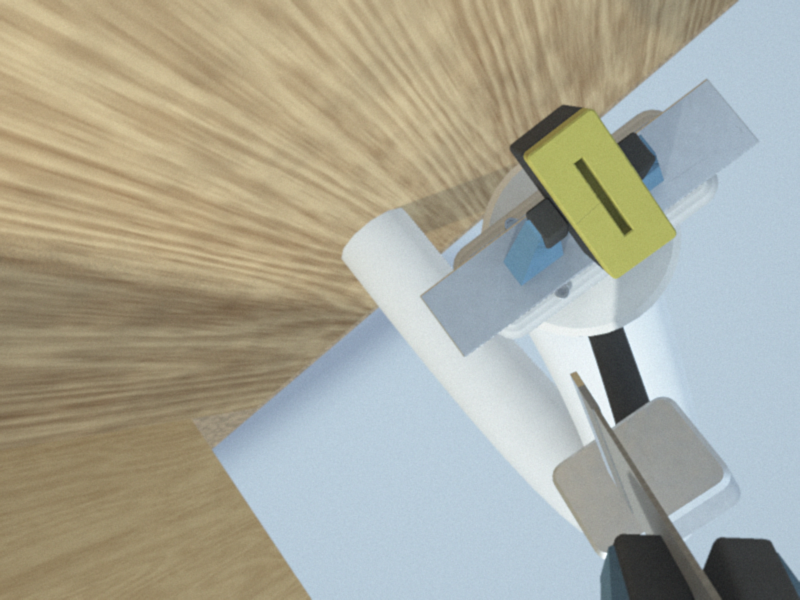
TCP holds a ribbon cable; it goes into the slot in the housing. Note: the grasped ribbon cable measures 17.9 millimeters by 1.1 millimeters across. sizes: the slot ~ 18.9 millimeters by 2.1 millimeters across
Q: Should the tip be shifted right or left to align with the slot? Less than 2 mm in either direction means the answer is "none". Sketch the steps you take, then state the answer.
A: Tip at (592,422), slot at (604,197)
Gap along the axis ≈ 53.8 mm
Pushed straight in, it lands at (523,308)
Its miss has a component of 73.2 px left
Scale that way ≈ 4.73 px/mm
Offset = 73.2 / 4.73 = 15.5 mm
Answer: Right
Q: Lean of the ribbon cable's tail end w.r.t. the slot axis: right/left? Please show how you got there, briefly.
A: Tip at (592,422)
30 mm back along its center line: (681,569)
If it were straight, that would be at (671,553)
The difference has a component of 12.2 px right
At about 9.43 px/mm, that's 12.2 / 9.43 = 1.3 mm
Its tail end leans asin(1.3 / 30) = 2° that way, so its tip points left
Answer: Right
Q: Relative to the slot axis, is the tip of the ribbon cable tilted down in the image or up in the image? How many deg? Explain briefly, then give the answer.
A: Tip at (592,422)
30 mm back along its center line: (681,569)
If it were straight, that would be at (671,553)
The difference has a component of 16.8 px down in the image
At about 8.17 px/mm, that's 16.8 / 8.17 = 2.1 mm
Its tail end leans asin(2.1 / 30) = 4° that way, so its tip points up in the image
Answer: Up, 4°
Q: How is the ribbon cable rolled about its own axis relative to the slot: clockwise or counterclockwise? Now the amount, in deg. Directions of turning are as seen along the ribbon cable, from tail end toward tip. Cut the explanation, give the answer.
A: Clockwise, 14°
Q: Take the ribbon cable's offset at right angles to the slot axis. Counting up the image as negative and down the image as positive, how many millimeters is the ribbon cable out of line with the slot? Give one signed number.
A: +23.9 mm
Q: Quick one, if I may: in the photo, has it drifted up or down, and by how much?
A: Down, 23.9 mm
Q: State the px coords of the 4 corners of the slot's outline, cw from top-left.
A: (574,163), (582,157), (633,229), (624,235)
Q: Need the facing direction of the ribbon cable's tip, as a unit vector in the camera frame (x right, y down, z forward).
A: [-0.08, -0.36, 0.93]
